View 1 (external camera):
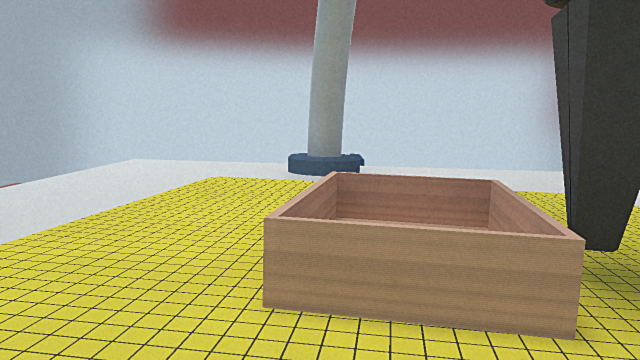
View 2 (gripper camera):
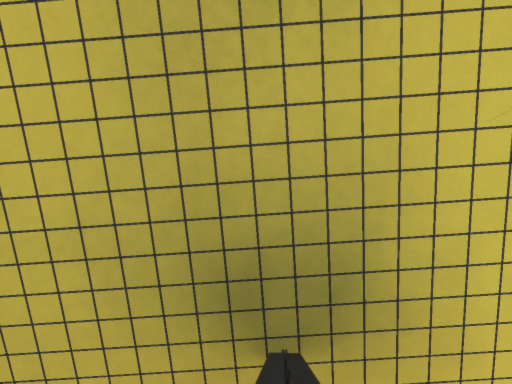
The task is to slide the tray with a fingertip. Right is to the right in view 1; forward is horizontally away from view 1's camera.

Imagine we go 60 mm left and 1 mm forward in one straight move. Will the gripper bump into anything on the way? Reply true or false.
true
